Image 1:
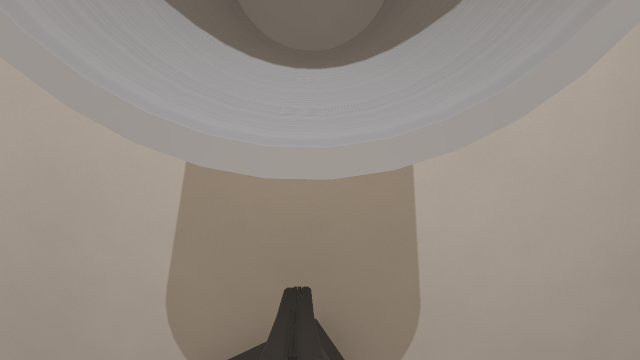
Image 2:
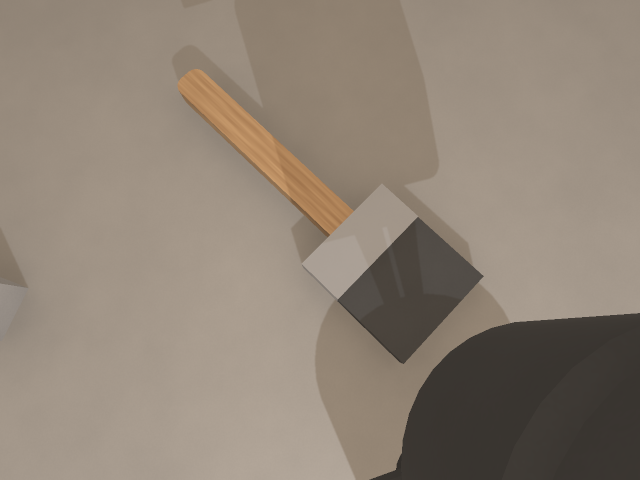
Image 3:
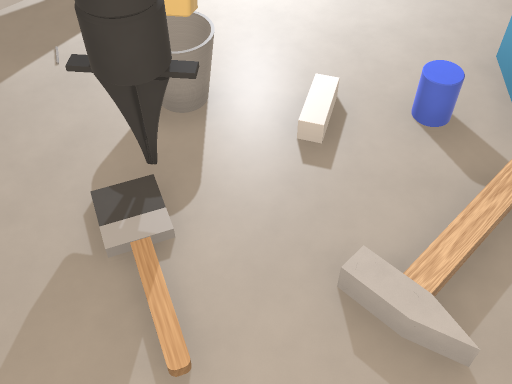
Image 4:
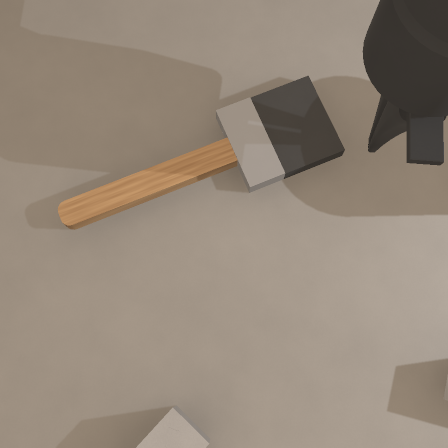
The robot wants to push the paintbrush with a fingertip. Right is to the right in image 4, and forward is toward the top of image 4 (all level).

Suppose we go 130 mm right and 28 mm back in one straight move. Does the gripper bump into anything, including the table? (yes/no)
yes
